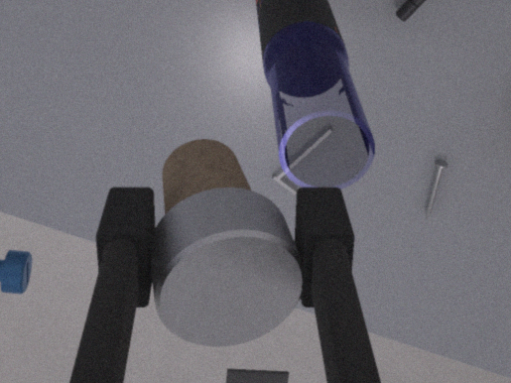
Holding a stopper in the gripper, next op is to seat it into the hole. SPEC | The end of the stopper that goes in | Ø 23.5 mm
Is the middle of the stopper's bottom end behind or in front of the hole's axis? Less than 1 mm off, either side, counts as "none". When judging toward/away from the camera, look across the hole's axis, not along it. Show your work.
Tip at (200, 171), hole at (326, 152)
Gap along the axis ≈ 10.1 mm
Pushed straight in, it lands at (201, 151)
Its miss has a component of 12.1 px toward the viewer
Scale that way ≈ 2.96 px/mm
Offset = 12.1 / 2.96 = 4.1 mm
Answer: In front

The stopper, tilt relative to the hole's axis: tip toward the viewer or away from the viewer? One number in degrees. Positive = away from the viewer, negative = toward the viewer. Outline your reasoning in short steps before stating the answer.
If it were straight, the stopper would be seen about 35° from end-on
It's seen about 36° from end-on
Its back end leans 36 - 35 = 1° away from the viewer, so its tip points toward the viewer
Answer: -1

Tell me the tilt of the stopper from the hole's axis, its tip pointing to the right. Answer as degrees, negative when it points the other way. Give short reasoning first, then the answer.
Tip at (200, 171)
30 mm back along its center line: (219, 246)
If it were straight, that would be at (196, 247)
The difference has a component of 23.1 px to the right
At about 4.3 px/mm, that's 23.1 / 4.3 = 5.4 mm
Its back end leans asin(5.4 / 30) = 10° that way, so its tip points to the left
Answer: -10
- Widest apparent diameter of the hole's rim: 85 px
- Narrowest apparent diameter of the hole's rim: 71 px
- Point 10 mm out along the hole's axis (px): (331, 172)
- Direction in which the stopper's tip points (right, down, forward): [-0.18, -0.43, 0.88]
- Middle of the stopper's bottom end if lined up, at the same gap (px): (331, 173)
